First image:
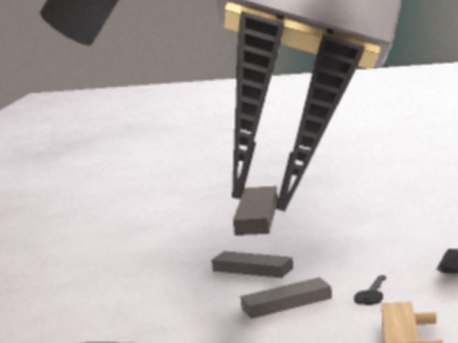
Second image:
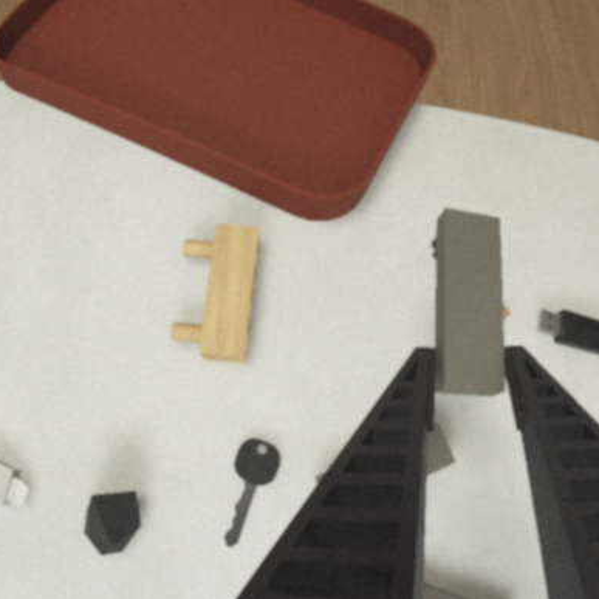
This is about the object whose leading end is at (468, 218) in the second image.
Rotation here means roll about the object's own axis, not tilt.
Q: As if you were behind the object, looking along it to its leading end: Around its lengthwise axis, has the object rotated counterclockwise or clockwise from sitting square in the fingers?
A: Clockwise

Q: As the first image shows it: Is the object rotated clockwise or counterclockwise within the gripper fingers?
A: Counterclockwise
